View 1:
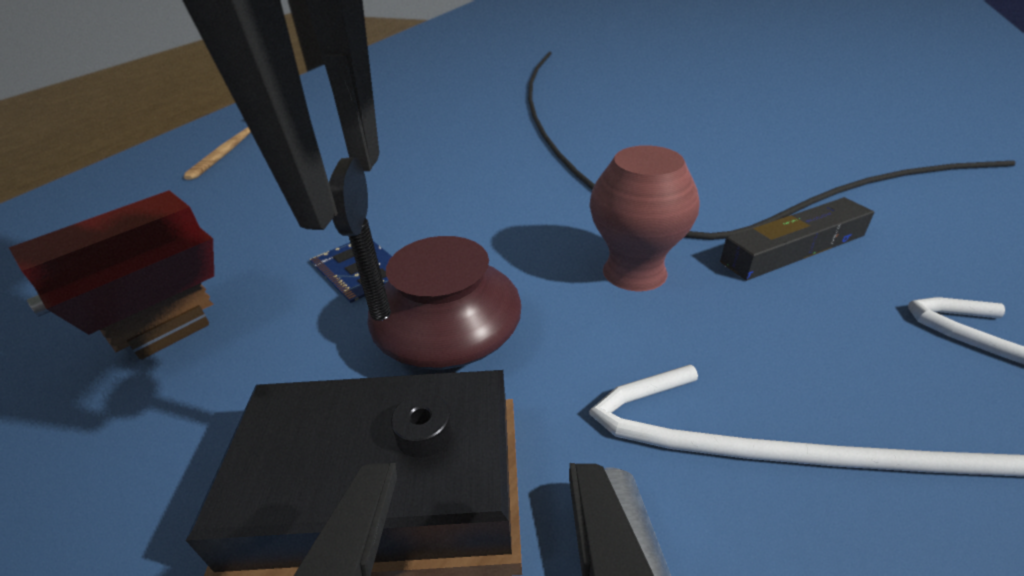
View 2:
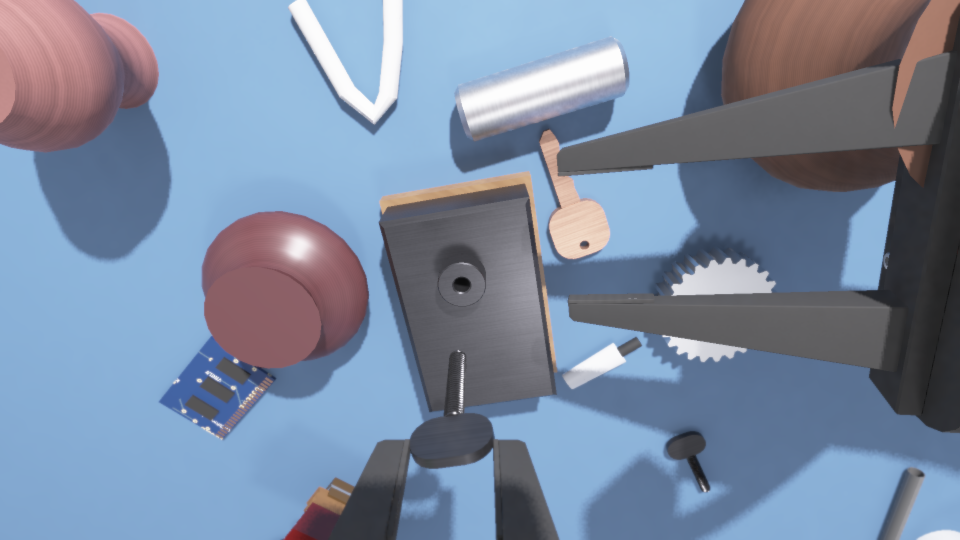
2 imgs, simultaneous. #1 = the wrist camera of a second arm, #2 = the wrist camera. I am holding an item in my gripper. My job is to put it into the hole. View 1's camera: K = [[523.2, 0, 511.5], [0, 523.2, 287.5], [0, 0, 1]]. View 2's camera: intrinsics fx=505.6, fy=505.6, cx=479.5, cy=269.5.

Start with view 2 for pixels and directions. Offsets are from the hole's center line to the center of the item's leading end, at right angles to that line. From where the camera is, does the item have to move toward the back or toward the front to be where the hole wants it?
front
